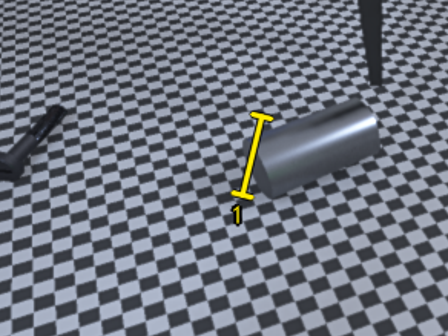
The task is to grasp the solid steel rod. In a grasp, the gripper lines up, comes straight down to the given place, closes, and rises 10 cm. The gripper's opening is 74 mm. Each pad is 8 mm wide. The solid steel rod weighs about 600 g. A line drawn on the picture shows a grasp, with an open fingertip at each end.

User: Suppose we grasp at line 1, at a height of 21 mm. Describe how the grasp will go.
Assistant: It slips out as the fingers close.
